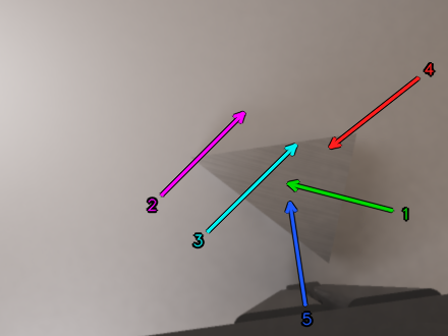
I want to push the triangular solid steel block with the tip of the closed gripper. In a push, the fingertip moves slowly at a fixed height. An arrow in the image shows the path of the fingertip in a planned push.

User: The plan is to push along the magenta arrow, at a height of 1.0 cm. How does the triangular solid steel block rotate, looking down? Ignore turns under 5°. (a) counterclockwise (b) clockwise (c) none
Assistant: b
